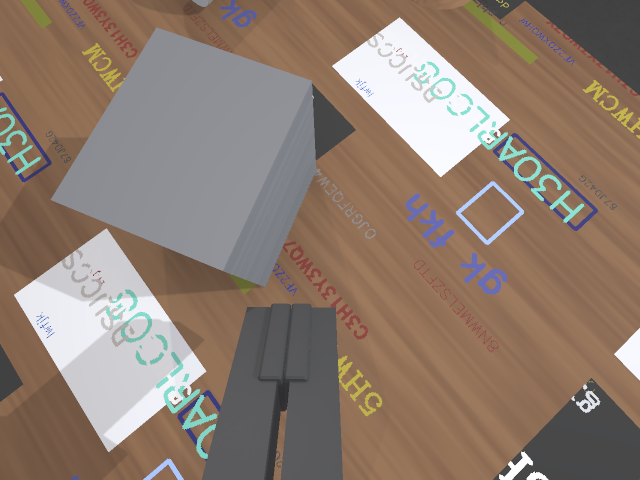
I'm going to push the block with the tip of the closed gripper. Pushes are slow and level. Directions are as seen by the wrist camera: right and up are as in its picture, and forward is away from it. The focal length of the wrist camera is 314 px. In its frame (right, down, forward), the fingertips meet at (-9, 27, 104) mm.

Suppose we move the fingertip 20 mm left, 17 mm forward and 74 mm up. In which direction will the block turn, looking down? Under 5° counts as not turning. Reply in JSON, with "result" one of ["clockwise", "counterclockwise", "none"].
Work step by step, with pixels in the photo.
The push goes from (292, 321) to (245, 117).
In the photo, it goes mostly up.
The center of mass is at (220, 180). Projected to the push's height, it's at (204, 160).
The push's line passes right of the center of mass.
Pushing up, right of the center of mass, turns it counterclockwise.
Answer: {"result": "counterclockwise"}

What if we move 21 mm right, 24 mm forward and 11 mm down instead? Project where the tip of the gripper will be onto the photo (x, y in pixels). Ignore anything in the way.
(350, 332)

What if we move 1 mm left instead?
(290, 321)

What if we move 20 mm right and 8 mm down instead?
(352, 344)

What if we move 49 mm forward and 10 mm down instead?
(301, 315)
